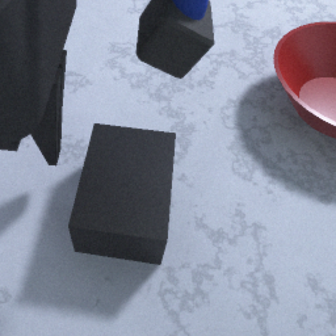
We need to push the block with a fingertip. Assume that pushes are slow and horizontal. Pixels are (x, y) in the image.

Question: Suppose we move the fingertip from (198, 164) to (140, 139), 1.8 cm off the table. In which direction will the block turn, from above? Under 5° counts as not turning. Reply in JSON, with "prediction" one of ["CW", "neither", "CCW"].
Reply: {"prediction": "CCW"}
